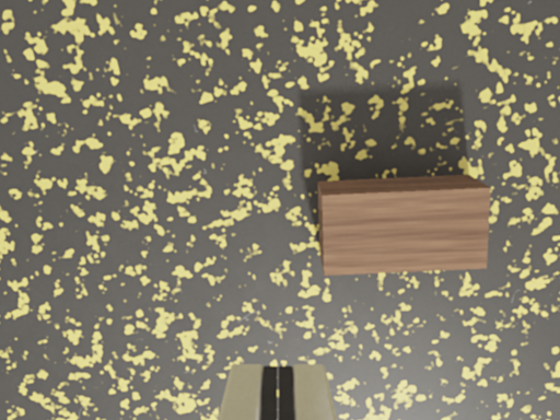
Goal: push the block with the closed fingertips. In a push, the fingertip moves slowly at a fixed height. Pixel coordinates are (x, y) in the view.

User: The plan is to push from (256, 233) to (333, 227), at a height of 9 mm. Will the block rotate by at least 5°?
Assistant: No
